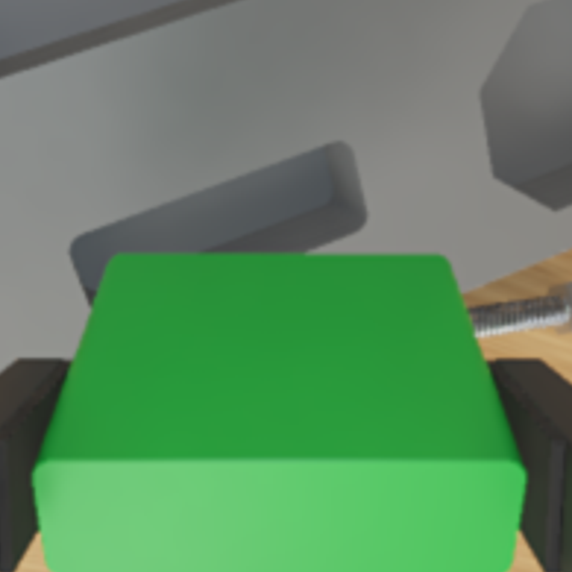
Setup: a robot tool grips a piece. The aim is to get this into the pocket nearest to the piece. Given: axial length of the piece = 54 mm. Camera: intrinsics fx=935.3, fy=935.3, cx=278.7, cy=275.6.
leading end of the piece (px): (279, 302)
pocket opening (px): (225, 233)
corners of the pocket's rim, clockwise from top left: (63, 240), (350, 135), (371, 227), (99, 332)
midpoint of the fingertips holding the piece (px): (279, 410)
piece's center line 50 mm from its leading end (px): (279, 502)
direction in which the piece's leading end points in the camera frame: [0.00, -0.46, 0.89]
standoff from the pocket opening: 29.5 mm
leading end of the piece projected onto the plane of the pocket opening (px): (231, 244)
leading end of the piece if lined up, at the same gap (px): (272, 289)
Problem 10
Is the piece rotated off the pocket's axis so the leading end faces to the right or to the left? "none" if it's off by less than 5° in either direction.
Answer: right
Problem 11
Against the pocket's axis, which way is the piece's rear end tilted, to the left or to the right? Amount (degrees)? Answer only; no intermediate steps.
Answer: left, 18°
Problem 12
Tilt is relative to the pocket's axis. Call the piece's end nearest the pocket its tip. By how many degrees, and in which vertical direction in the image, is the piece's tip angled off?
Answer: 5° up
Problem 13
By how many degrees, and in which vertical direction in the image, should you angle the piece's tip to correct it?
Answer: 5° down
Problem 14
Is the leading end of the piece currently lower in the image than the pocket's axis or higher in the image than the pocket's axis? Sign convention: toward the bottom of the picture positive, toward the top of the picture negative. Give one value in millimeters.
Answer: 2.5
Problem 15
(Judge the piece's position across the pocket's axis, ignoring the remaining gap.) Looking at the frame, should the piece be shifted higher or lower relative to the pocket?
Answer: Higher
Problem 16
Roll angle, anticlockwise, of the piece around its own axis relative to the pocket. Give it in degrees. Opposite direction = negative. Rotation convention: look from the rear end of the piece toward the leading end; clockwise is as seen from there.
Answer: -14
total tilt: 19°
